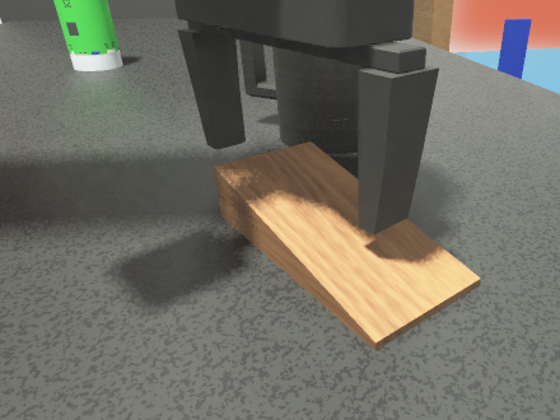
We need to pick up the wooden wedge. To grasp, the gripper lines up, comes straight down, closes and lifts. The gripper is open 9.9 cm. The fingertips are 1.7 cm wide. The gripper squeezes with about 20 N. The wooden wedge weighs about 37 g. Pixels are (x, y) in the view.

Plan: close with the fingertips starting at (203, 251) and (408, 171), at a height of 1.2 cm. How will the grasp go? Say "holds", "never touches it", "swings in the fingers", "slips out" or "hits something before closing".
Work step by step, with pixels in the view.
Way in: clear.
The fingers overlap it by 0.5 cm from their tips.
Width at the pads: 4.6 cm
Once gripped, the pads press on it head-on.
Weight: about 37 g
Center of mass: (315, 216), 0.1 cm horizontally from the middle of where it's gripped
The pads can hold that.
Answer: holds
